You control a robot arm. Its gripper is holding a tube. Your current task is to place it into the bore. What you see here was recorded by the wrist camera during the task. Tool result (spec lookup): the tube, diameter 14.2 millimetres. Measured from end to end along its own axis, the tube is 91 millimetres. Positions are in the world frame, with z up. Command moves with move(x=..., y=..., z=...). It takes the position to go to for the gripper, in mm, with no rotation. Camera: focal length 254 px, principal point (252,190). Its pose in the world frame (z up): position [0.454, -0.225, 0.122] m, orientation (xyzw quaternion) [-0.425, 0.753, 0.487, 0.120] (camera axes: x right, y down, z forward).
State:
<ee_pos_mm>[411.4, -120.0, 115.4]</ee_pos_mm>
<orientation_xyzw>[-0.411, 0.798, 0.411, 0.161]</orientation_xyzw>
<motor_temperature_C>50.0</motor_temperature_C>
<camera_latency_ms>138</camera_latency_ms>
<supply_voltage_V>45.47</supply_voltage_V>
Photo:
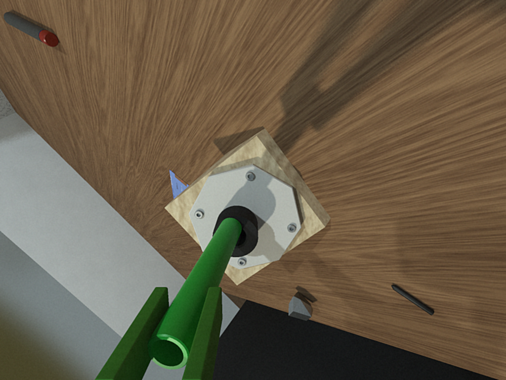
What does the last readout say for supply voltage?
45.47 V
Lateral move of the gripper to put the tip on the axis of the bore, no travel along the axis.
move(x=403.9, y=-118.4, z=117.2)
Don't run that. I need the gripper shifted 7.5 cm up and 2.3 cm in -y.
move(x=411.4, y=-143.0, z=190.4)
